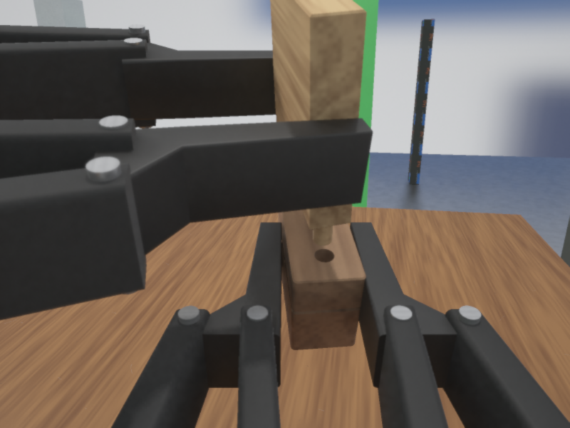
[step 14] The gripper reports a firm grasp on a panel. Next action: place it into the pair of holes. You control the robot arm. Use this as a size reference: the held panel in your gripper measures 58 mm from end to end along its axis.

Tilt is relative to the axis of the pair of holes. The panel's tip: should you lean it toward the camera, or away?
toward

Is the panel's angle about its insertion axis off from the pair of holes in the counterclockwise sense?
Yes.

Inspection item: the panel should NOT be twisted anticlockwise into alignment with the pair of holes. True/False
True

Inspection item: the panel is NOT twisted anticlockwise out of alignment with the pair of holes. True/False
False

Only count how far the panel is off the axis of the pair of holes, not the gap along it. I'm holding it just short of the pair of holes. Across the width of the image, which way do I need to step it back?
To the right.

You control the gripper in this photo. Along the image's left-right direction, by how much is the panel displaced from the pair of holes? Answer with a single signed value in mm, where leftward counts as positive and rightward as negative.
+2 mm

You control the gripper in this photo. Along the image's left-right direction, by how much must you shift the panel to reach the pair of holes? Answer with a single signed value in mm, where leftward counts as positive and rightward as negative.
-2 mm

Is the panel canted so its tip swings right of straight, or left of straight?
Right

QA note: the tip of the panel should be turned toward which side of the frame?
Left

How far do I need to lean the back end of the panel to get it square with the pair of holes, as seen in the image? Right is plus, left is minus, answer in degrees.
2.5°
